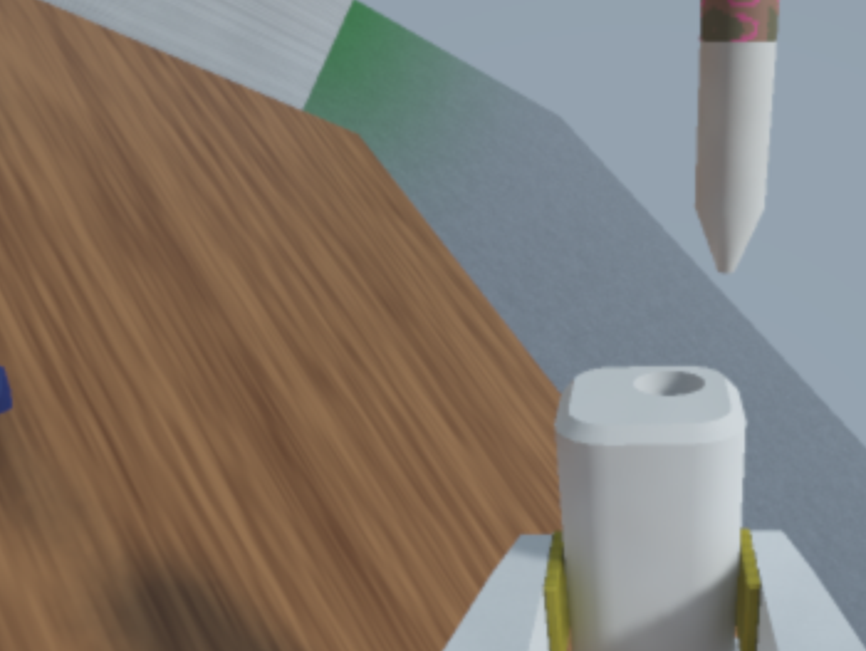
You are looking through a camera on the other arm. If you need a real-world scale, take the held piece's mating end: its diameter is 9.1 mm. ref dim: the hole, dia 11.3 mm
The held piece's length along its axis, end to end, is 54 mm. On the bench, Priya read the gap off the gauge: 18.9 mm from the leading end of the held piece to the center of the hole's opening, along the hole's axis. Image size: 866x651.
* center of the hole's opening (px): (669, 382)
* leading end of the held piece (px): (725, 271)
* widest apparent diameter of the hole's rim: 72 px
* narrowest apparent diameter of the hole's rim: 25 px
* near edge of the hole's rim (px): (668, 395)
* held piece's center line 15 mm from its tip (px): (732, 148)
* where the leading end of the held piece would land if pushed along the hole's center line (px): (721, 404)
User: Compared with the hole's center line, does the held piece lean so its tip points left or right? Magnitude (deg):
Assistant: 1 degree left
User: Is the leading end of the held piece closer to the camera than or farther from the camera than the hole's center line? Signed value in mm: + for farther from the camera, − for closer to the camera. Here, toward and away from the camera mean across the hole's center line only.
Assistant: -9.0
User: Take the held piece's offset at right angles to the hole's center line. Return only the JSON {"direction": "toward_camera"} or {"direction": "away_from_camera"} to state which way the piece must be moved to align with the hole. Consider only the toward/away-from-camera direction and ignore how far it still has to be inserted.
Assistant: {"direction": "away_from_camera"}
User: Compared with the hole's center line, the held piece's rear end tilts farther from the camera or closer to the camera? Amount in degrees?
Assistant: 1 degree closer
